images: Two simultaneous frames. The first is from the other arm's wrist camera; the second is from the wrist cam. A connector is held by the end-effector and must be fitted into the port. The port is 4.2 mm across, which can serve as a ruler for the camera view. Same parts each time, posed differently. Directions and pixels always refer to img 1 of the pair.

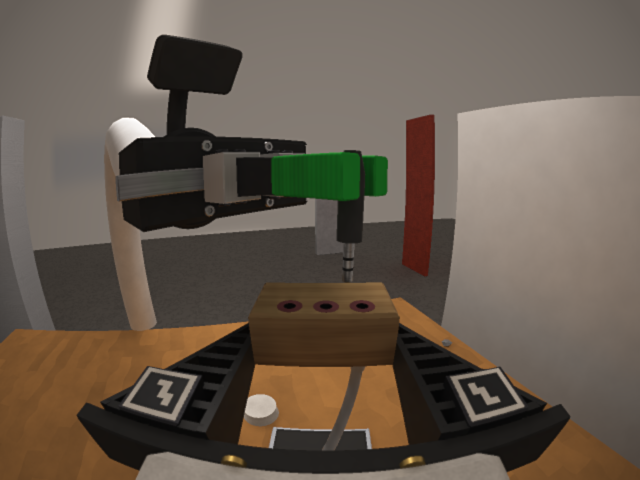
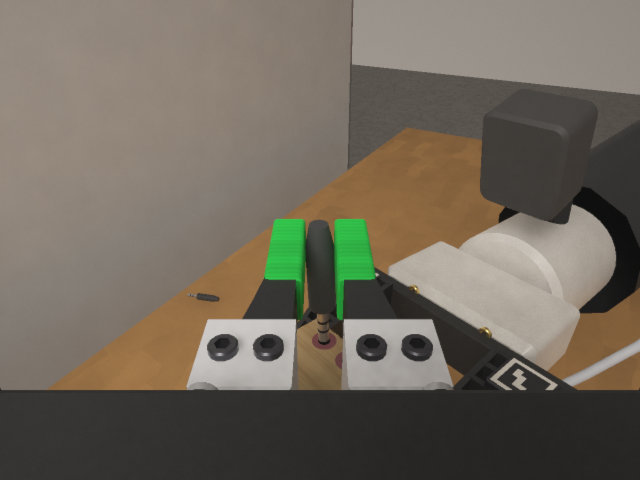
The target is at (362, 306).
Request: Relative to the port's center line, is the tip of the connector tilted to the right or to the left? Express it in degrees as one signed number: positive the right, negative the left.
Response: -1.3
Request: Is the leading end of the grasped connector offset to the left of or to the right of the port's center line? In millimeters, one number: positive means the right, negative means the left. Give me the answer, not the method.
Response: -5.4
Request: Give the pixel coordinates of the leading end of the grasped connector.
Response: (347, 281)
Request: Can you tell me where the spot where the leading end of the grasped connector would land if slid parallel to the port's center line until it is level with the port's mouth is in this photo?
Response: (346, 300)

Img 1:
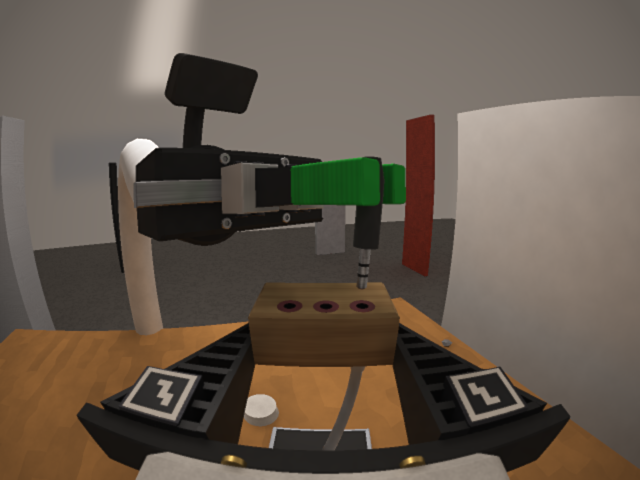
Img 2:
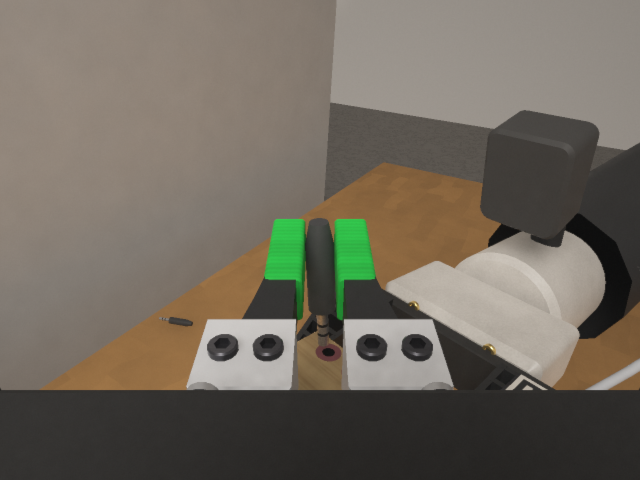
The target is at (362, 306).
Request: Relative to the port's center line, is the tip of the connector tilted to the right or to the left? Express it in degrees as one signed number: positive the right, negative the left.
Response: -3.2
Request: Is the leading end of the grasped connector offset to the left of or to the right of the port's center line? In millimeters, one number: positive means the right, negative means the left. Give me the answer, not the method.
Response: -0.7
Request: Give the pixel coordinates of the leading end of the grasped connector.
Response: (361, 288)
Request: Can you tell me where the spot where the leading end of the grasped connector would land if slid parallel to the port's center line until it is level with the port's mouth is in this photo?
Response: (360, 301)

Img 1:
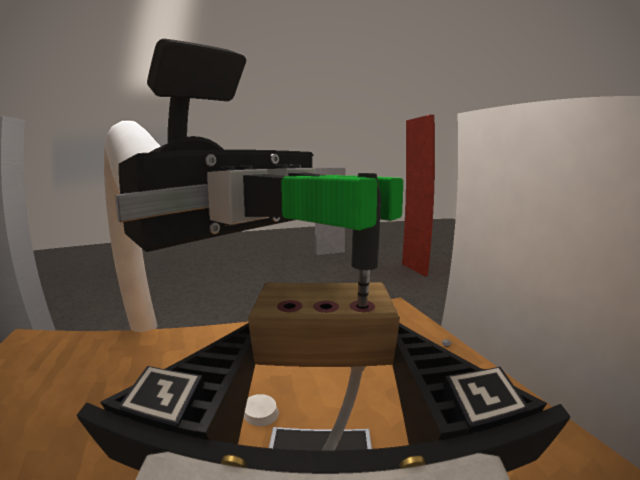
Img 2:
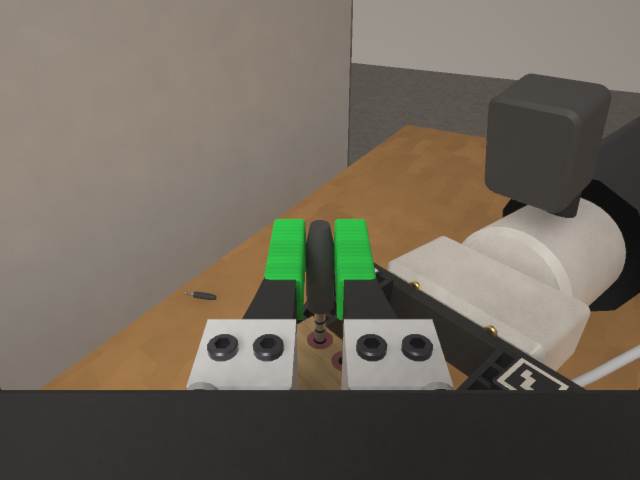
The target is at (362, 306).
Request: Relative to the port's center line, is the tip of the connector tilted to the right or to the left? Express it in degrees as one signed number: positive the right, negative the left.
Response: 0.0
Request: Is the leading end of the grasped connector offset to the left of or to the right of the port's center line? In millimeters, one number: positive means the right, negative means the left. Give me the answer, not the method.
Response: 0.0
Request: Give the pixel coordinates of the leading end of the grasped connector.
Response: (362, 305)
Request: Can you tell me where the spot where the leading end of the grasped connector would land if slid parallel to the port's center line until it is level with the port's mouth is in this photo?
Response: (362, 306)

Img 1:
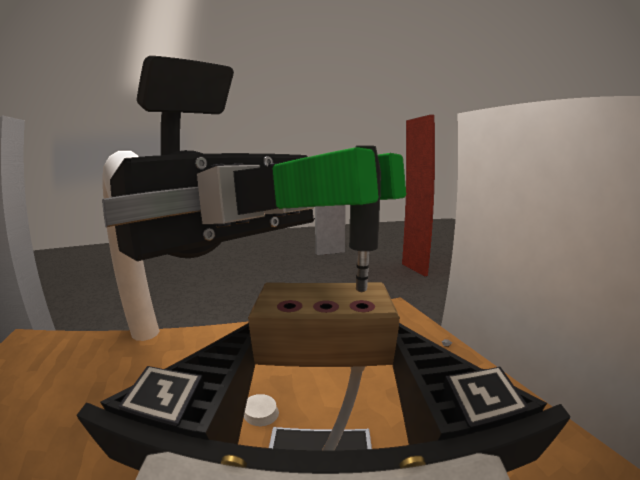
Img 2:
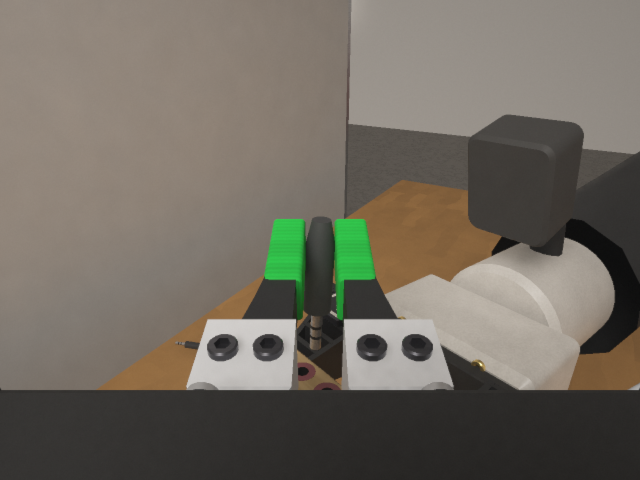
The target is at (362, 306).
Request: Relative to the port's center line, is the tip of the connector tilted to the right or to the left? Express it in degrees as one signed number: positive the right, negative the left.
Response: -0.2
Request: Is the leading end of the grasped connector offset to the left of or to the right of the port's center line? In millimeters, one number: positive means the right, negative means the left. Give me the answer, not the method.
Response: -0.6
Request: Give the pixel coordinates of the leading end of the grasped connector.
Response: (361, 290)
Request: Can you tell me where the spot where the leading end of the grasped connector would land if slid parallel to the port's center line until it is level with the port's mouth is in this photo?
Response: (360, 312)

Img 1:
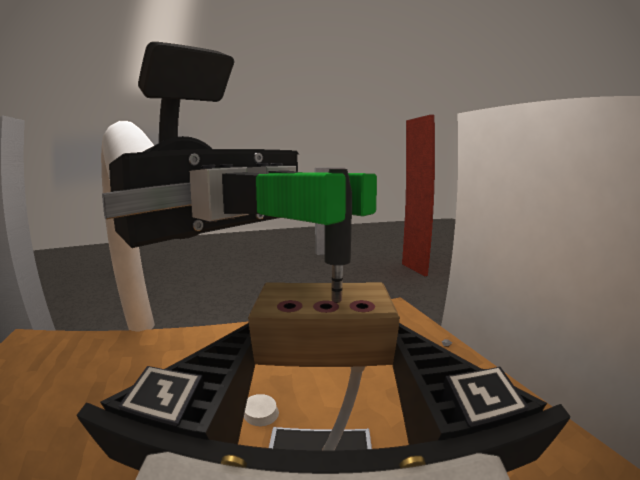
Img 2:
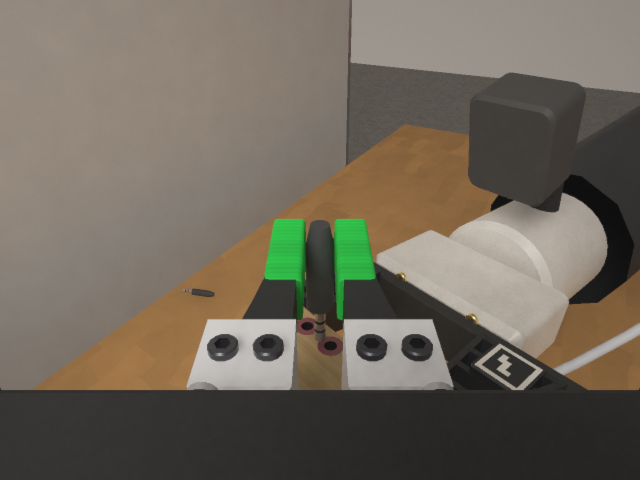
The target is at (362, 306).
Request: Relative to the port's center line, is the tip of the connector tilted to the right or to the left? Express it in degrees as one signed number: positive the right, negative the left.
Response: 0.0
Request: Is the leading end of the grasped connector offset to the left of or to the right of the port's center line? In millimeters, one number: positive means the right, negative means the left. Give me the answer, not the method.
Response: -8.5
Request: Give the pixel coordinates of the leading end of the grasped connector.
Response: (336, 301)
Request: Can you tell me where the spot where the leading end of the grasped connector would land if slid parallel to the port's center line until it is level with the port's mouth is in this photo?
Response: (336, 304)
